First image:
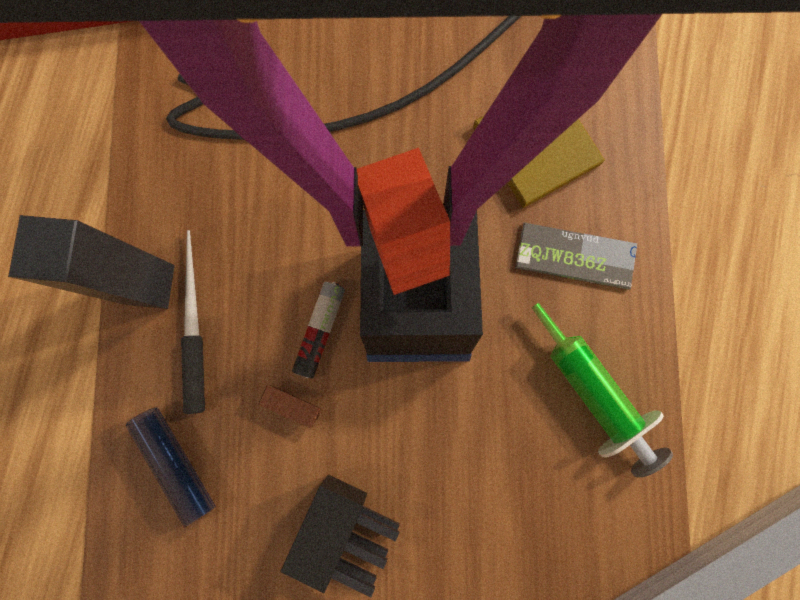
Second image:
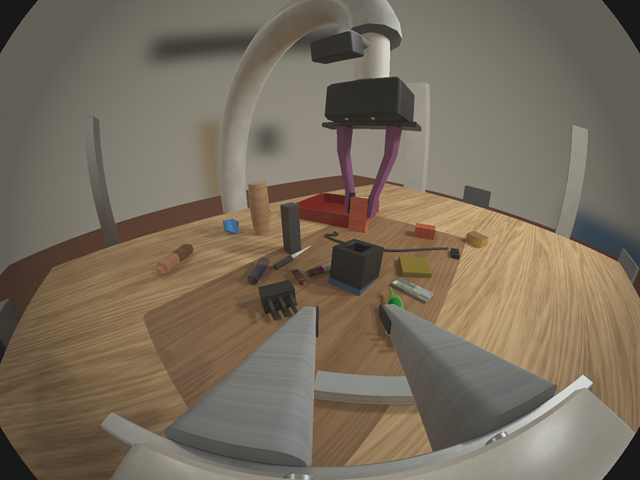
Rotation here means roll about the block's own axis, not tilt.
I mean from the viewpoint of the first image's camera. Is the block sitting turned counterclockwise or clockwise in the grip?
counterclockwise
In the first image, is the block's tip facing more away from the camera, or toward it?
away
